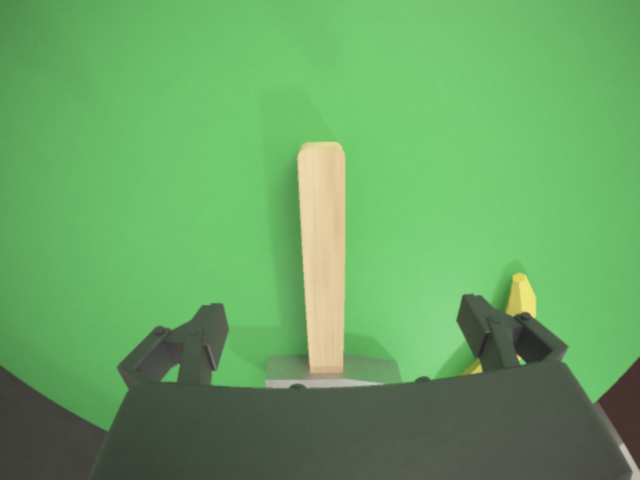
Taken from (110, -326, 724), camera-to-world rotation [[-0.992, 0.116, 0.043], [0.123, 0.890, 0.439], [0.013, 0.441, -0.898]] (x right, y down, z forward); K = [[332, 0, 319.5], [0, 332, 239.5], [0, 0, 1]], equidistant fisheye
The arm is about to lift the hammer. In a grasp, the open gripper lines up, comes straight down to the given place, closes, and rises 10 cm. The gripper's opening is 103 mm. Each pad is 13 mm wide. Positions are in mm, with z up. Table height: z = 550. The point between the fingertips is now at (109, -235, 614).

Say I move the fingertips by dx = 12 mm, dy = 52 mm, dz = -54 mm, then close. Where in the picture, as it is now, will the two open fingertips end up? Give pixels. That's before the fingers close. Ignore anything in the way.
(249, 326) and (405, 321)

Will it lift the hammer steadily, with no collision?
Yes.
